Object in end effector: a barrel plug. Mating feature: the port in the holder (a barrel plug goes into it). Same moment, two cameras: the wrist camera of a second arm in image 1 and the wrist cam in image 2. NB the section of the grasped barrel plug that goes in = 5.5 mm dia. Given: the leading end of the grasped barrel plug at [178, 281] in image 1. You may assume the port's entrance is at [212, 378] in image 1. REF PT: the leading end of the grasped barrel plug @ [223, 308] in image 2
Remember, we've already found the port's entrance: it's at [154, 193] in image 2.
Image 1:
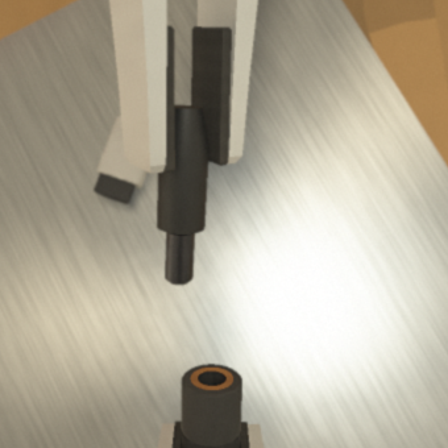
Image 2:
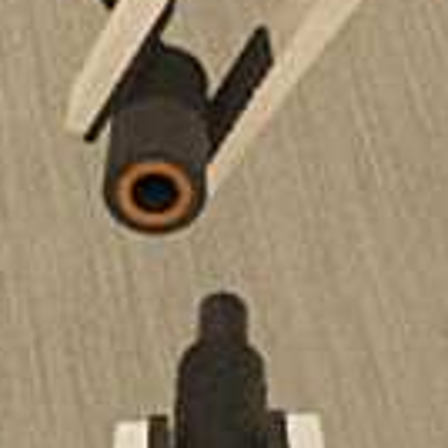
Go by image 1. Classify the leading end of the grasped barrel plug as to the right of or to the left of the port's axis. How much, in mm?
6.8 mm left
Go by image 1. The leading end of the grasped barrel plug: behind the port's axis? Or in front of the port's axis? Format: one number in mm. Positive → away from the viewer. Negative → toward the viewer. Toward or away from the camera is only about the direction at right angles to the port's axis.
-4.9
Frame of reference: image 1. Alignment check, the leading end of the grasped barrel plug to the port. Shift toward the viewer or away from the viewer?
Away
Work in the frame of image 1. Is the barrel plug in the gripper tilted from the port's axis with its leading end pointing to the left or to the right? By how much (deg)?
2 deg left
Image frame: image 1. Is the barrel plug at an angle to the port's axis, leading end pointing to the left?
Yes
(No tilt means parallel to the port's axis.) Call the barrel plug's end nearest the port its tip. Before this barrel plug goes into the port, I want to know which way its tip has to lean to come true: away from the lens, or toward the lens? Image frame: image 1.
Toward the lens
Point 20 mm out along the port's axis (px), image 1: [213, 291]
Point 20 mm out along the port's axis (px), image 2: [147, 294]
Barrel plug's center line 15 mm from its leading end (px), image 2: [220, 399]
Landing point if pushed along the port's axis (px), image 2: [222, 185]
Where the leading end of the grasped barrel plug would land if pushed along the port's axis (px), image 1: [179, 391]
